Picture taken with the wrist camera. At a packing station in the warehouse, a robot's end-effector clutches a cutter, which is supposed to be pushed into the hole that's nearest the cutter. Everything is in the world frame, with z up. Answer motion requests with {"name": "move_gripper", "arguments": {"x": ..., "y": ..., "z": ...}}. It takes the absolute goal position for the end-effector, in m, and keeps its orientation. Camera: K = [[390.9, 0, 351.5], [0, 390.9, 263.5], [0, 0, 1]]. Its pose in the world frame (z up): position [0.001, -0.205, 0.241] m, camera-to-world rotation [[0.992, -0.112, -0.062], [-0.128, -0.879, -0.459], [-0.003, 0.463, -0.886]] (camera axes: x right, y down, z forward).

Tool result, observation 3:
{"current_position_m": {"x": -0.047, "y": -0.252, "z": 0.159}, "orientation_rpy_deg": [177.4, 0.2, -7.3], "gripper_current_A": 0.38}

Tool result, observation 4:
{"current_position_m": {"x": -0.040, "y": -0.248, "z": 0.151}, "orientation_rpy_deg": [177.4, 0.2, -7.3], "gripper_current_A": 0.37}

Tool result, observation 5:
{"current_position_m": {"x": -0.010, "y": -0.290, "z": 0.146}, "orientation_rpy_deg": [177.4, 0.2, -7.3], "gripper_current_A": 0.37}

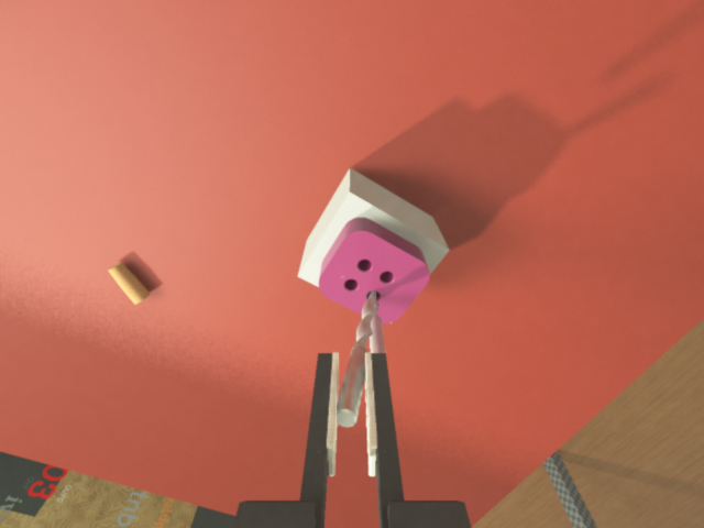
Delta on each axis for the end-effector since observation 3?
{"x": 0.037, "y": -0.038, "z": -0.013}
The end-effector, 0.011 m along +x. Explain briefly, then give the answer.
Now at {"x": -0.010, "y": -0.290, "z": 0.146}
Move by {"x": 0.011, "y": 0.000, "z": 0.000}
x: -0.010 + 0.011 = 0.001
y: -0.290 + 0.000 = -0.290
z: 0.146 + 0.000 = 0.146
So: {"name": "move_gripper", "arguments": {"x": 0.001, "y": -0.290, "z": 0.146}}
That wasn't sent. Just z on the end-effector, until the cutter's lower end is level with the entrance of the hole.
{"name": "move_gripper", "arguments": {"x": -0.010, "y": -0.290, "z": 0.114}}
